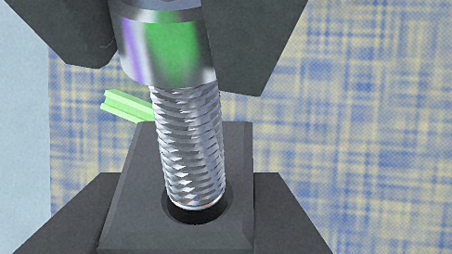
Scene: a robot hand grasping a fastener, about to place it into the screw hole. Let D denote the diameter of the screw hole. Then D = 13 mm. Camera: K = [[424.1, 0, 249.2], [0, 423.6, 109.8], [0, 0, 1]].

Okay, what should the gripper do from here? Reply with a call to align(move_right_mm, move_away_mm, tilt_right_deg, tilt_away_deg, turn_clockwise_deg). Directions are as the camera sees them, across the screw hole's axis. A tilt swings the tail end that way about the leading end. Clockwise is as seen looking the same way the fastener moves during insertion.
align(0.0, 0.0, 0, 0, 0)
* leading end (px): [196, 189]
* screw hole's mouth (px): [197, 196]
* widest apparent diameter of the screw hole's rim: 63 px
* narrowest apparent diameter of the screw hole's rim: 48 px
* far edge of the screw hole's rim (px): [194, 173]
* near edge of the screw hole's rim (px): [200, 221]
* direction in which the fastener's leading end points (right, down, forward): [0.00, 0.79, 0.61]
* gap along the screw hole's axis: 2.2 mm
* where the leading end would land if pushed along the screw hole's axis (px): [197, 196]
